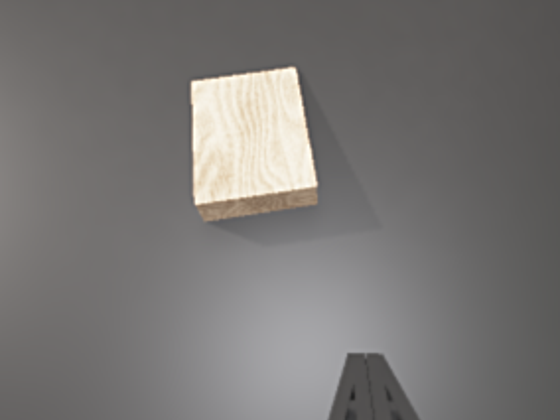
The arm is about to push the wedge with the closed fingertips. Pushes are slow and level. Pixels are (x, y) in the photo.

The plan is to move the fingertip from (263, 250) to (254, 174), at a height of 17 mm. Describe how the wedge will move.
It slides along with almost no turn.

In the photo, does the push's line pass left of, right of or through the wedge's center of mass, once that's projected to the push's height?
Through it

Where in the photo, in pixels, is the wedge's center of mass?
(252, 152)

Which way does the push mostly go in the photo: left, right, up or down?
up
